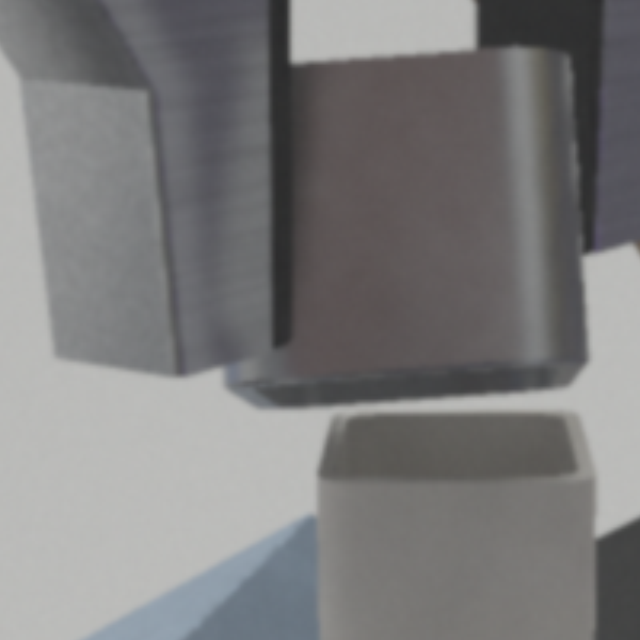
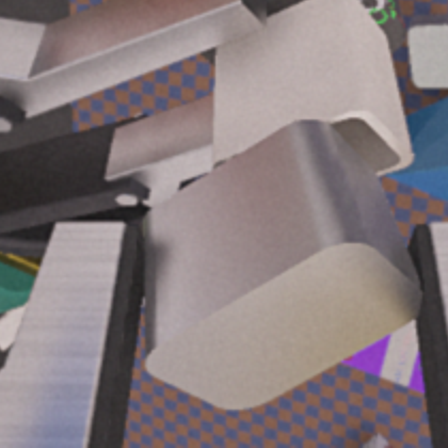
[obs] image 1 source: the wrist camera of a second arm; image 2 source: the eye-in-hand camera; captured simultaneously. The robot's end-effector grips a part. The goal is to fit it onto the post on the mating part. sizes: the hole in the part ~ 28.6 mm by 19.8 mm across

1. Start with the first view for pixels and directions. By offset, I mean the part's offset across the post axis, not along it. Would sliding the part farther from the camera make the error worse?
No
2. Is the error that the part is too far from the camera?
No
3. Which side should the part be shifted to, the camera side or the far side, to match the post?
The far side, 7.3 mm.
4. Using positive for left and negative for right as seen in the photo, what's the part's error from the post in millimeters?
+3.2 mm
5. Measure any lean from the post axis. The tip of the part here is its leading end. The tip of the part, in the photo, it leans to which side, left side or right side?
right
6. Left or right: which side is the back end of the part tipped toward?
Left
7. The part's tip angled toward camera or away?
toward
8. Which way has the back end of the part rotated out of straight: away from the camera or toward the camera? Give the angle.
Away from the camera, 13°
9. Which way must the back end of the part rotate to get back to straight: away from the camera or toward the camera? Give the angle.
Toward the camera, 13°
